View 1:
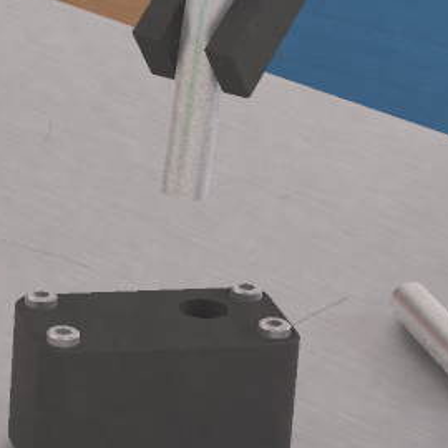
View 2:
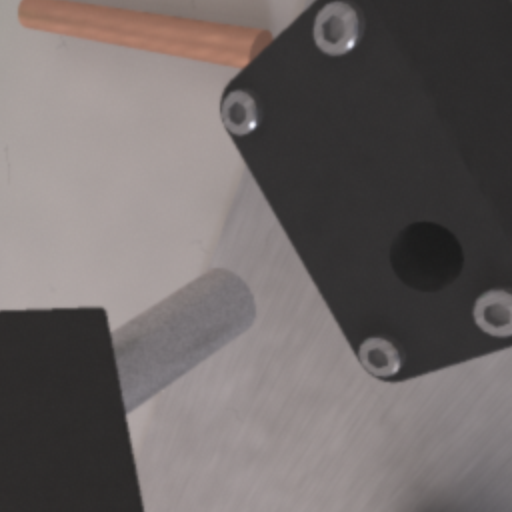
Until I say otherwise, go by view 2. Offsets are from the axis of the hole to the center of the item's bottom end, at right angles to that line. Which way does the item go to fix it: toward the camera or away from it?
Toward the camera, 8 mm.

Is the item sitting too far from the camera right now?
Yes

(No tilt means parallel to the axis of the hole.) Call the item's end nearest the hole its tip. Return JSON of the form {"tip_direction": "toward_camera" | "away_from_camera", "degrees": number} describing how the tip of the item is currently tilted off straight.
{"tip_direction": "toward_camera", "degrees": 3}

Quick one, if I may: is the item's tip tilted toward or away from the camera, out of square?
Toward

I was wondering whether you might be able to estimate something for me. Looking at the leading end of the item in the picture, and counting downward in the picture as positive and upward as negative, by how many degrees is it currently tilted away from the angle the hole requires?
-3°

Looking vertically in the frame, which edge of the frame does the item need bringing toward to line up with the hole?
The bottom edge

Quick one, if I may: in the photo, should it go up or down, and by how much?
Down, 10 mm
